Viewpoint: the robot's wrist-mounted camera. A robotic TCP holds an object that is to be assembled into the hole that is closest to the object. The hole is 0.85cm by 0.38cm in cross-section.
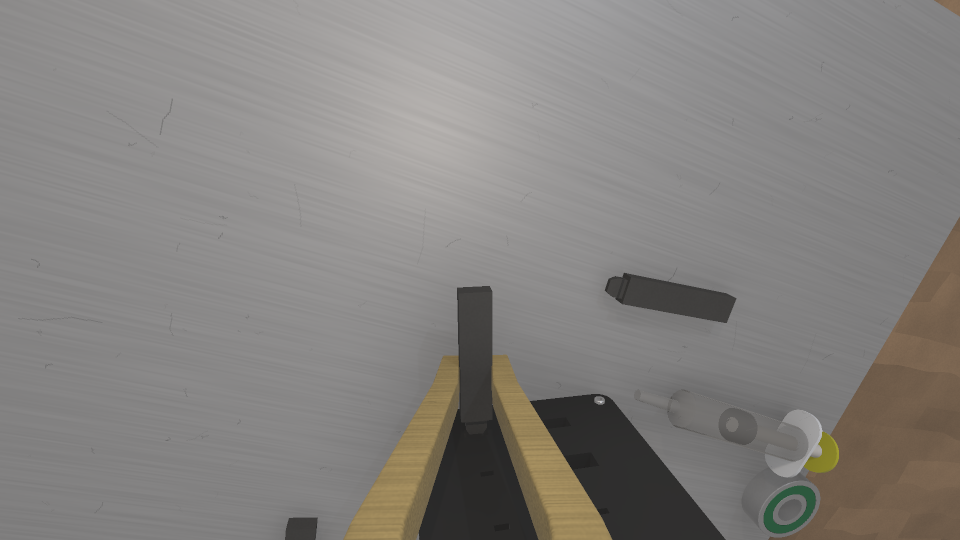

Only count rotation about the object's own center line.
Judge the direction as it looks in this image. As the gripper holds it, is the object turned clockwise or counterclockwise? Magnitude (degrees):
counterclockwise, 7°

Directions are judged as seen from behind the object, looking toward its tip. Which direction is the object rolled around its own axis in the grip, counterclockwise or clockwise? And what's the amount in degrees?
counterclockwise, 7°
